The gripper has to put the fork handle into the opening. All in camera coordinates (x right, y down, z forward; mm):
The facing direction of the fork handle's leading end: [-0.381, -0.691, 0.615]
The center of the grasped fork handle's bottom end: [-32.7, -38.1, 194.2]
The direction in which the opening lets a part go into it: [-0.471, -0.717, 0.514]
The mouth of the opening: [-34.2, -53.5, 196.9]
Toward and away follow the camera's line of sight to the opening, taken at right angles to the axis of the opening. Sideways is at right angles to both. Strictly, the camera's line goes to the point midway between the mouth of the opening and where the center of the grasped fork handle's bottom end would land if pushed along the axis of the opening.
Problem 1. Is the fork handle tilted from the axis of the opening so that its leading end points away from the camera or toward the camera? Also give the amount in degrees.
Away, 7°
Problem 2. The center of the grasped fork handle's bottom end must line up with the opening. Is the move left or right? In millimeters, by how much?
Right, 7 mm
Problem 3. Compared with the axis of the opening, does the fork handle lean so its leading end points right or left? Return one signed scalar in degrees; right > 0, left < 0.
4
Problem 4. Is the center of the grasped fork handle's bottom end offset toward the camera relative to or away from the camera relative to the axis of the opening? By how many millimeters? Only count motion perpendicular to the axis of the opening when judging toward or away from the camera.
Away, 5 mm
